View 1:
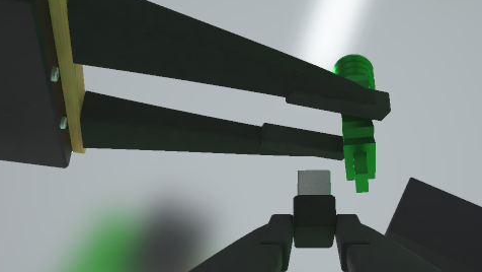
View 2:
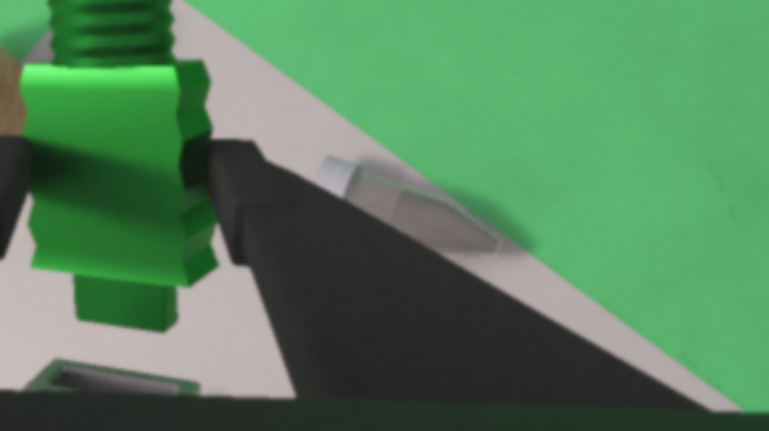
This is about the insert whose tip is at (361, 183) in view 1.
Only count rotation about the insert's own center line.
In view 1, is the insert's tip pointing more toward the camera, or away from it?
toward
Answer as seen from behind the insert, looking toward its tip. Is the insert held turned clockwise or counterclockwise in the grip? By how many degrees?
27.7° clockwise
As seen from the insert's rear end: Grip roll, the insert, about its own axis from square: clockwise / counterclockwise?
clockwise
